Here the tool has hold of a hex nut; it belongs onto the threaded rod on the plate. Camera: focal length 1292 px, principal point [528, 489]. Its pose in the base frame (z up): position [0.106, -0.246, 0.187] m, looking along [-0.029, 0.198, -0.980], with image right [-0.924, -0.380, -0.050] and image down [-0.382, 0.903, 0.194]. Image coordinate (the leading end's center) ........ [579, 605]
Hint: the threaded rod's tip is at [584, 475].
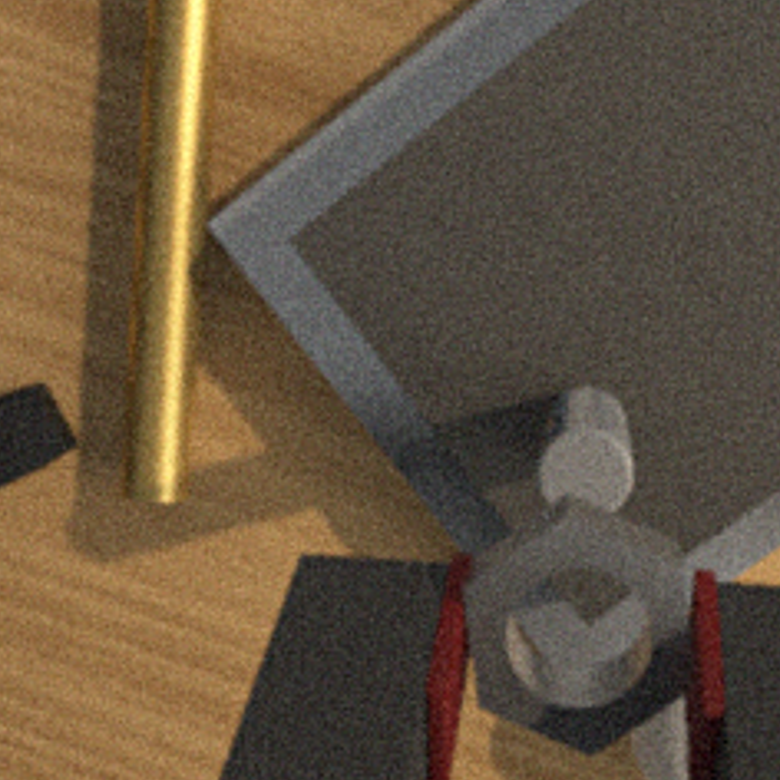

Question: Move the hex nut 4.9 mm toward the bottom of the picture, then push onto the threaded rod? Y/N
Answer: No. That move goes the wrong way. Move the hex nut 4.9 mm toward the top of the picture. Then push it straight on.

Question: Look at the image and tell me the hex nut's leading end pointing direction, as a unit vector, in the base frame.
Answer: [0.01, 0.00, -1.00]

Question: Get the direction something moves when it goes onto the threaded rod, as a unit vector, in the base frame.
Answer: [0.00, 0.00, -1.00]

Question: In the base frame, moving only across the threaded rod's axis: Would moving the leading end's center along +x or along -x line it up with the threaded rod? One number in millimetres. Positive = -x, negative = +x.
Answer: -1.7
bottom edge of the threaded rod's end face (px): [584, 521]
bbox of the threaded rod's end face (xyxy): [537, 429, 632, 521]
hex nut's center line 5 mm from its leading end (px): [579, 624]
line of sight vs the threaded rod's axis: 11°

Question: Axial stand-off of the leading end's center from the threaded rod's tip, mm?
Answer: Can't tell exactly from nearly end-on: roughly 26 to 40 mm. A side view would help.
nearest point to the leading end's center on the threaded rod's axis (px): [581, 546]
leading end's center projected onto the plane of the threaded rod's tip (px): [582, 522]
